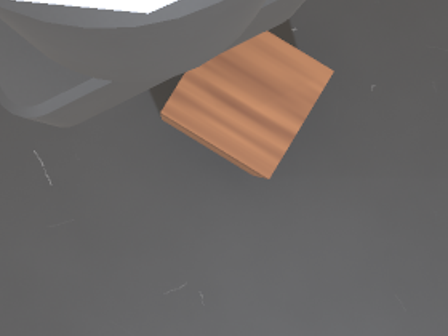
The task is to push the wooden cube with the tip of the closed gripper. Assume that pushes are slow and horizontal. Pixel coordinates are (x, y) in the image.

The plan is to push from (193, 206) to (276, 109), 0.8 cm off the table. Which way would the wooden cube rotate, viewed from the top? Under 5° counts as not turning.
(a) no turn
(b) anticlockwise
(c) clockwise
b
